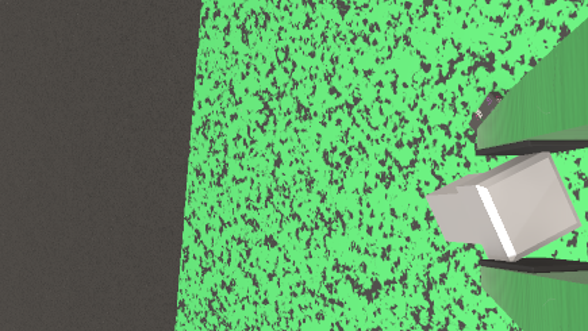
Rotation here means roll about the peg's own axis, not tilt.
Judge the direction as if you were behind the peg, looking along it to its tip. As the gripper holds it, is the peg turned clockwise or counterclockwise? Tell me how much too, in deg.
counterclockwise, 24.1 deg
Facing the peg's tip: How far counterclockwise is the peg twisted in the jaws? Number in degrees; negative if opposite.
-24.1
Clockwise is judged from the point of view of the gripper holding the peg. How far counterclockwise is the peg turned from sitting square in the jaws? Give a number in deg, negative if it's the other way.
24.1
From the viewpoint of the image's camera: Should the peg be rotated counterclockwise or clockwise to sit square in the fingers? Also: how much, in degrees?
clockwise, 24.1 deg
